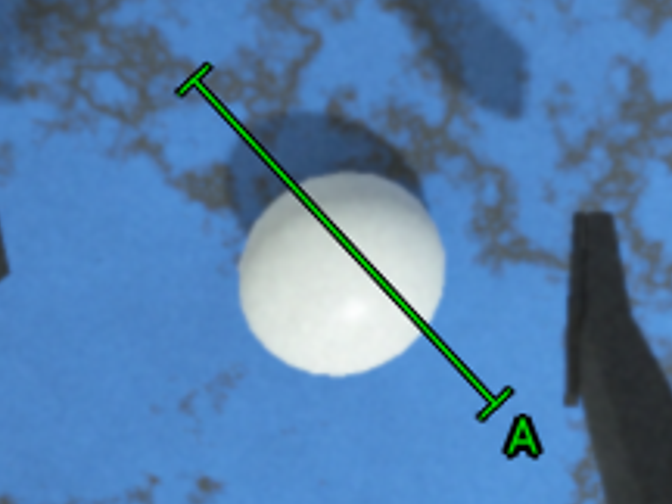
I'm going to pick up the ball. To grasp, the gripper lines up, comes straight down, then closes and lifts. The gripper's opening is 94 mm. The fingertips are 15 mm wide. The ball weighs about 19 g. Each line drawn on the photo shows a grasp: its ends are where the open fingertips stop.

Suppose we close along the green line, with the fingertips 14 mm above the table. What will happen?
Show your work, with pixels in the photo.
Open fingertips: (193, 79) and (495, 404)
Way in: clear.
The fingers overlap it by 25 mm from their tips.
Width at the pads: 39 mm
Once gripped, the pads press on it head-on.
Weight: about 19 g
Center of mass: (345, 270), 1 mm horizontally from the middle of where it's gripped
The pads can hold that.
Answer: It's held firmly, and lifts cleanly.
